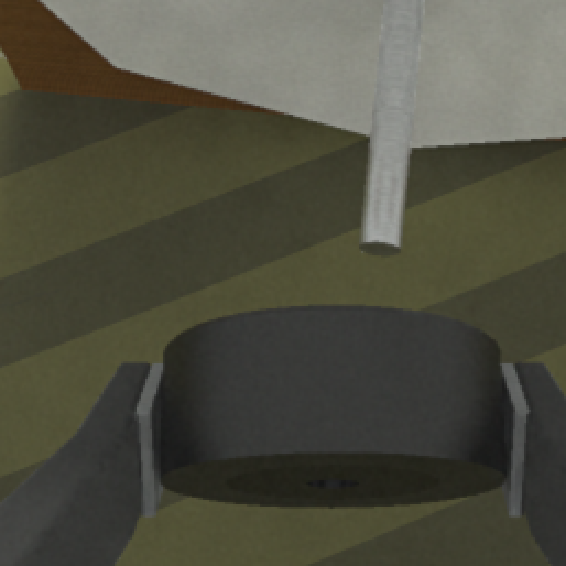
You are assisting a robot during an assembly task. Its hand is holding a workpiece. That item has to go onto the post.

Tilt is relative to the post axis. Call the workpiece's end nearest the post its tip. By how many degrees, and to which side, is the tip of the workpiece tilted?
6.2° to the left
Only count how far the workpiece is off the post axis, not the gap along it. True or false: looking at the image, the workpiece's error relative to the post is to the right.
False
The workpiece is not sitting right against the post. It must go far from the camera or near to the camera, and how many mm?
Near to the camera, by 5.8 mm.
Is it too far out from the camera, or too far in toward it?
Too far out from the camera, 5.8 mm.
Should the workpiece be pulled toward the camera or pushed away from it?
pulled
